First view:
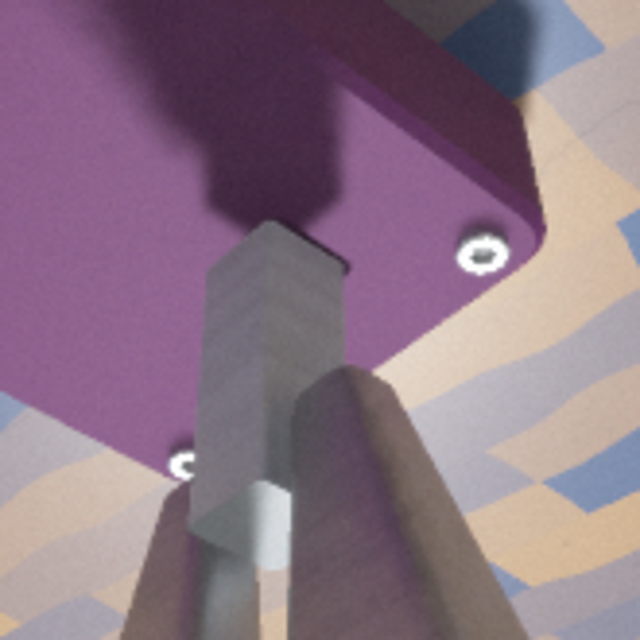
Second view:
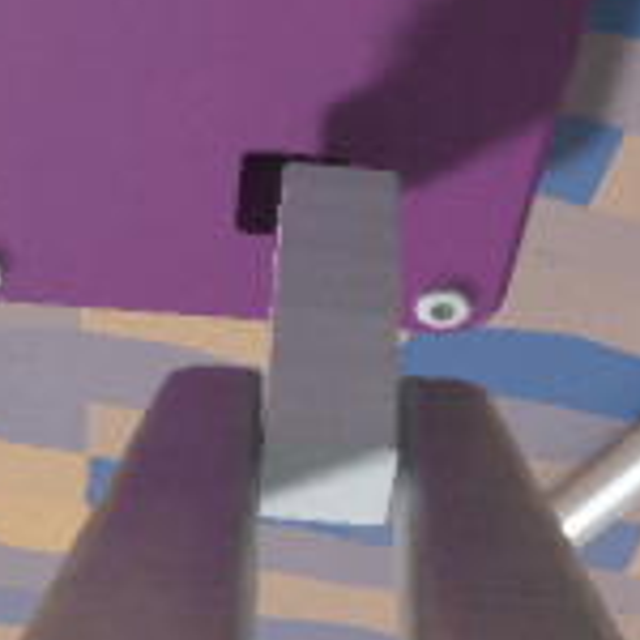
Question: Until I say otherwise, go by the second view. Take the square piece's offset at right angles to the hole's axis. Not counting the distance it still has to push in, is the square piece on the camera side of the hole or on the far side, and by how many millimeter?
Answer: On the camera side, 3.0 mm.
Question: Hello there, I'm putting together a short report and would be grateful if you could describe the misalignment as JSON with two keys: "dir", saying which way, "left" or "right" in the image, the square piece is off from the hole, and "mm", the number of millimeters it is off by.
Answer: {"dir": "right", "mm": 3.1}
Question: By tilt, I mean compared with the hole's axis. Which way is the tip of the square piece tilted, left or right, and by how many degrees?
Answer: Right, 2 degrees
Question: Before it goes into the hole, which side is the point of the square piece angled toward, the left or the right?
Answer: It's angled toward the right.
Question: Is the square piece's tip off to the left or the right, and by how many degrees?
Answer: The right, 2°
